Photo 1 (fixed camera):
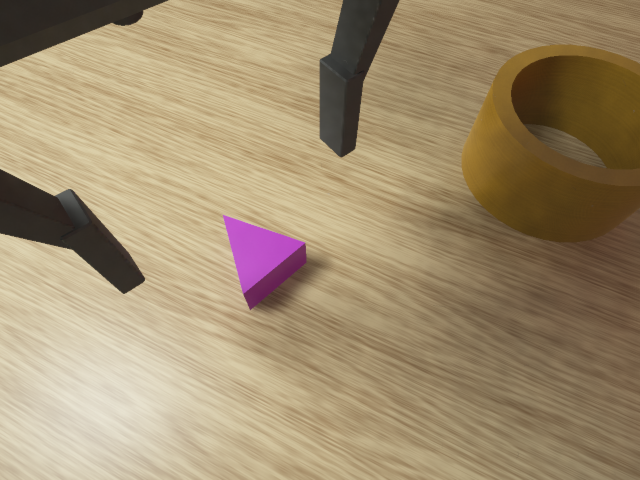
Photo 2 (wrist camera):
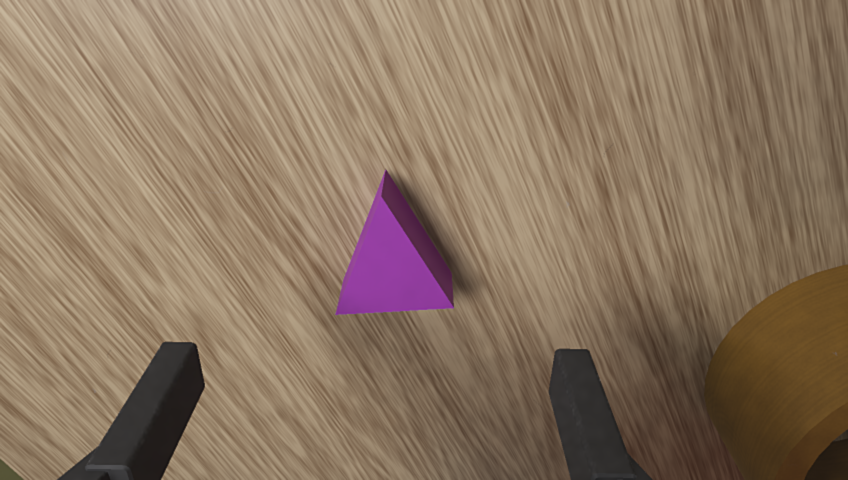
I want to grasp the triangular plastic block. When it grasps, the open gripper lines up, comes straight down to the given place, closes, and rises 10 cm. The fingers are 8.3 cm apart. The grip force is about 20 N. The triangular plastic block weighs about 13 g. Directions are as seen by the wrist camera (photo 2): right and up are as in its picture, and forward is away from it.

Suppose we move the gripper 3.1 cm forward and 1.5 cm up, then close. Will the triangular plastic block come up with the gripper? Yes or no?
No
